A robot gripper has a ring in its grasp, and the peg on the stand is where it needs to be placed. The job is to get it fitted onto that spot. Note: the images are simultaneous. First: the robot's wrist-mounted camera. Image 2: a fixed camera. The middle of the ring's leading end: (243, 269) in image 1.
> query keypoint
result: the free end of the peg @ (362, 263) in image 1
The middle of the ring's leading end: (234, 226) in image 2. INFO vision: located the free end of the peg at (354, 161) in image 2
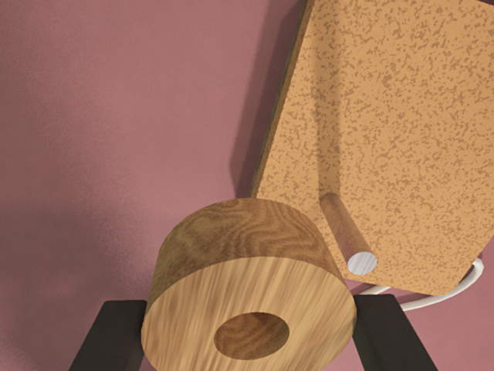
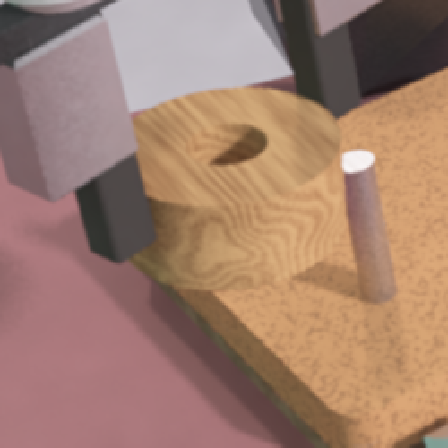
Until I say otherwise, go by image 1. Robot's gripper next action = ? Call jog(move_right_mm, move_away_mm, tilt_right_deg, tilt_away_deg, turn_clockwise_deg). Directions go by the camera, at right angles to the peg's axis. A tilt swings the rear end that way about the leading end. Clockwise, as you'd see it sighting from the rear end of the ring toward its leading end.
jog(31.5, 9.8, -4, -5, 0)
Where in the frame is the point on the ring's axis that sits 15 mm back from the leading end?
(249, 317)
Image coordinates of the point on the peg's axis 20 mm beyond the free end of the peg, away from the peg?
(394, 324)
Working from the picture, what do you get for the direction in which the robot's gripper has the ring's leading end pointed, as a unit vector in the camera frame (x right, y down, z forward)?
[-0.10, -0.49, 0.86]
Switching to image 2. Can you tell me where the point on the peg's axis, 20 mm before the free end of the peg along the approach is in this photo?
(340, 82)
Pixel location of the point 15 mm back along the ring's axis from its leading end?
(229, 164)
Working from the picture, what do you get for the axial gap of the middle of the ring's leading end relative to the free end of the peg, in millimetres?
2.7 mm
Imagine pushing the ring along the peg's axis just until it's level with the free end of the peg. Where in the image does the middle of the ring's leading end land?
(236, 237)
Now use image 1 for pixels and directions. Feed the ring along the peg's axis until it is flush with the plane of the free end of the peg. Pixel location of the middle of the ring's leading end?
(243, 262)
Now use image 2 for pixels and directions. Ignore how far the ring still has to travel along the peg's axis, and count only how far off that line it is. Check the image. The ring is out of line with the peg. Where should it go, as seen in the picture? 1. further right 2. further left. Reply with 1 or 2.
1
